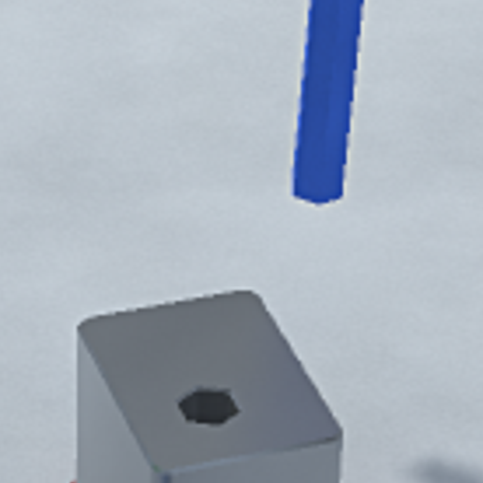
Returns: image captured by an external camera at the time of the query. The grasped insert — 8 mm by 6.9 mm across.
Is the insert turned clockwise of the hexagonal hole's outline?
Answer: Yes.

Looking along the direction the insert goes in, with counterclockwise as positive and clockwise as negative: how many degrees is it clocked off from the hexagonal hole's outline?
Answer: -18°

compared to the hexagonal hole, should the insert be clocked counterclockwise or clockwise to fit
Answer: counterclockwise

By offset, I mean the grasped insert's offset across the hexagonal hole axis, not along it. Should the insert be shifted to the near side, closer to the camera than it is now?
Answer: Yes

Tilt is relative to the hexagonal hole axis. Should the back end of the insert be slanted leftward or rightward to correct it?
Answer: It should be slanted leftward.

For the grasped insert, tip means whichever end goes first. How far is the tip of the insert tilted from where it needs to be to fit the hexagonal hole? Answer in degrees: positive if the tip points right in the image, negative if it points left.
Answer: -2°

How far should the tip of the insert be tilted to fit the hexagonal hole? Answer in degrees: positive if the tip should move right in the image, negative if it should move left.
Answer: +2°

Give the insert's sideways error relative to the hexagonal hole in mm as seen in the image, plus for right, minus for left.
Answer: +13.3 mm

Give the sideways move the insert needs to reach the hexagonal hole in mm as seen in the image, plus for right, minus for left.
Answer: -13.3 mm
